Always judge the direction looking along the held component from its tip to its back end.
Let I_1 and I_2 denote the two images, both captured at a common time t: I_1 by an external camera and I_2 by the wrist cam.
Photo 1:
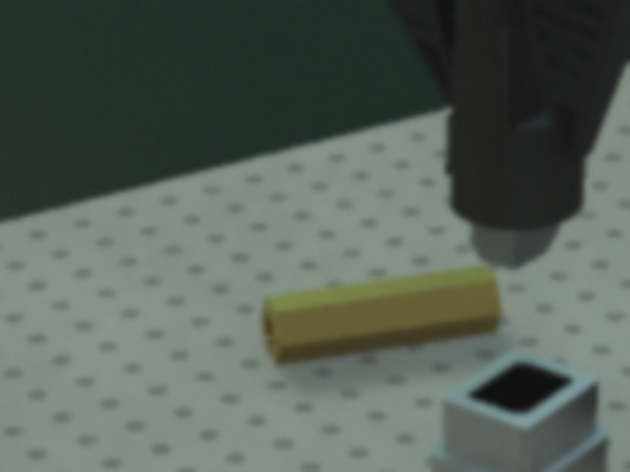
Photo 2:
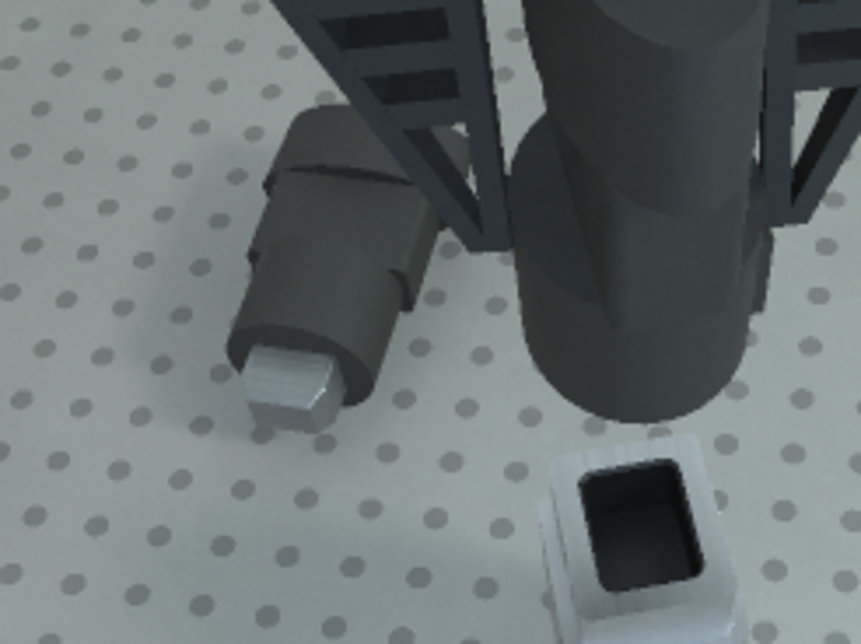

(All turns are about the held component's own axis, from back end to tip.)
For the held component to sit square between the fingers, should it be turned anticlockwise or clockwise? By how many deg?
11° anticlockwise
